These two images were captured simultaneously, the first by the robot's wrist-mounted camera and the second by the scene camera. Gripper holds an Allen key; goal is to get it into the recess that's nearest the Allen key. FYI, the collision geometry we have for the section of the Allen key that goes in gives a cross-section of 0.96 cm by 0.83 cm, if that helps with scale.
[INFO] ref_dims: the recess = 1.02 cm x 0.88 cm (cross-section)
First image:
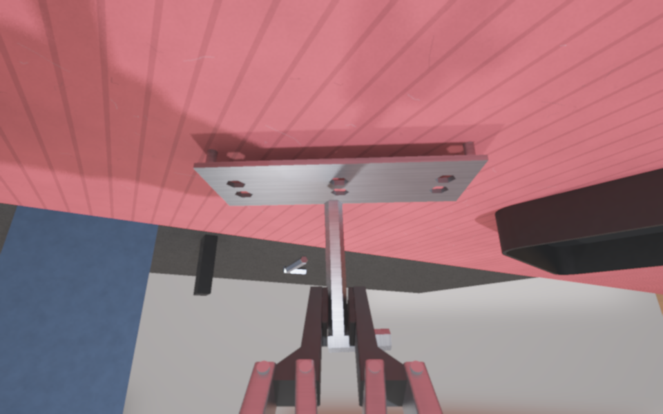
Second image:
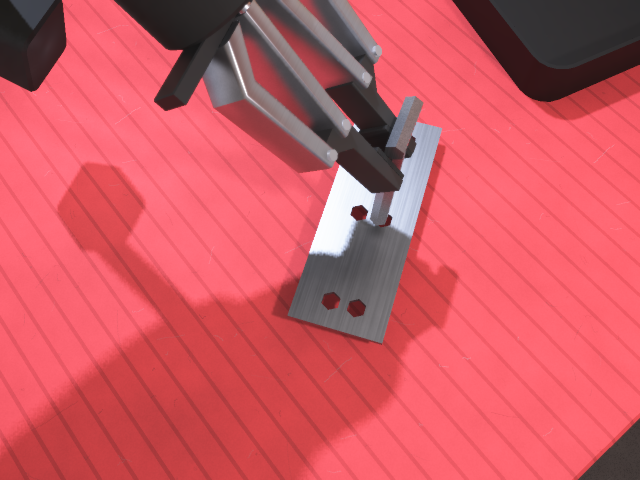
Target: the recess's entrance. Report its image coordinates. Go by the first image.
[339, 192]
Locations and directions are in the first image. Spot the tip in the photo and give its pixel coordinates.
[333, 202]
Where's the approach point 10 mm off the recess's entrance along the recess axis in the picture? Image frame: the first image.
[340, 209]
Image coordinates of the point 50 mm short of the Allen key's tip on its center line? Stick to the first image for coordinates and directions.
[337, 300]
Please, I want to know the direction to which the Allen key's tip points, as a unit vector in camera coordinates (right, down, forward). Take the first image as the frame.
[-0.04, -0.95, 0.31]
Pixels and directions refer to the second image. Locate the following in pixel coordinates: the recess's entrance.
[383, 219]
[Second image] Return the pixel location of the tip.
[378, 218]
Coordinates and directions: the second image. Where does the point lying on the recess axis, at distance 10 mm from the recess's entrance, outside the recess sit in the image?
[384, 210]
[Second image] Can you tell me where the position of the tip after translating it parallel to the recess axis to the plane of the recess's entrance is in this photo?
[377, 223]
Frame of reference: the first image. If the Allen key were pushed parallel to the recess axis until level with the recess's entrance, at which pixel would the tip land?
[333, 190]
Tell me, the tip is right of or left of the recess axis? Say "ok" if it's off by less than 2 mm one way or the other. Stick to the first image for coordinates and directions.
Left
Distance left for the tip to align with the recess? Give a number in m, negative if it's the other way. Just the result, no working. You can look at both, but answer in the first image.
-0.0036
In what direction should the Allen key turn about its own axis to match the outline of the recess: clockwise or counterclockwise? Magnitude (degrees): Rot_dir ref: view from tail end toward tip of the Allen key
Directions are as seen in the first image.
Counterclockwise, 3 deg
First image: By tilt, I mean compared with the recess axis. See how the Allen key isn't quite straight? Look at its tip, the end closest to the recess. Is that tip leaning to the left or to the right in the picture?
Left
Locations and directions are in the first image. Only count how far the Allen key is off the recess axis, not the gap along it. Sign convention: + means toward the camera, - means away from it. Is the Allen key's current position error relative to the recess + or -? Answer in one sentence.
The error is +.
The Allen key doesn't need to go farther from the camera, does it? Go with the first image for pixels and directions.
Yes, it does.
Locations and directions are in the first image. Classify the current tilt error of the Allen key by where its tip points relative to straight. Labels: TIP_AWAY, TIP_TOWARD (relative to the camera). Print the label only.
TIP_TOWARD
